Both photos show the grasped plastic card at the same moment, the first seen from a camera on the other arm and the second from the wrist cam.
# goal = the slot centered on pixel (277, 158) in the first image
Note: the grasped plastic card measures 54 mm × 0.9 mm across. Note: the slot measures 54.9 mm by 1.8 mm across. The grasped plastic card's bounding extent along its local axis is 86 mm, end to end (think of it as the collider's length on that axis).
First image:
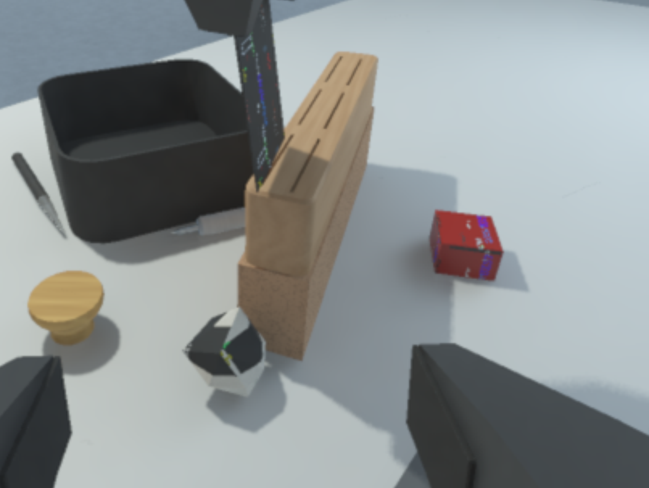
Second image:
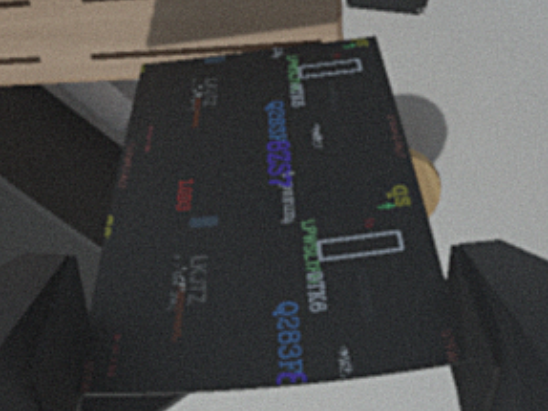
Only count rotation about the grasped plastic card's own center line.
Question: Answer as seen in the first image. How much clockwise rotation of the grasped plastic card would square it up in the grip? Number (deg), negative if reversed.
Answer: 6
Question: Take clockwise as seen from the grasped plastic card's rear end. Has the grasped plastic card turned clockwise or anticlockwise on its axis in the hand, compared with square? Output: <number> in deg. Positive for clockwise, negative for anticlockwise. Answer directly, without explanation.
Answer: -6
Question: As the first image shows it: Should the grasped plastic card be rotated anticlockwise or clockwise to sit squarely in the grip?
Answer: Clockwise
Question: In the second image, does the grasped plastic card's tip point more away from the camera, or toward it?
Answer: Away
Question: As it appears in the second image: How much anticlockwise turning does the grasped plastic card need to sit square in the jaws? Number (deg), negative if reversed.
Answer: -6
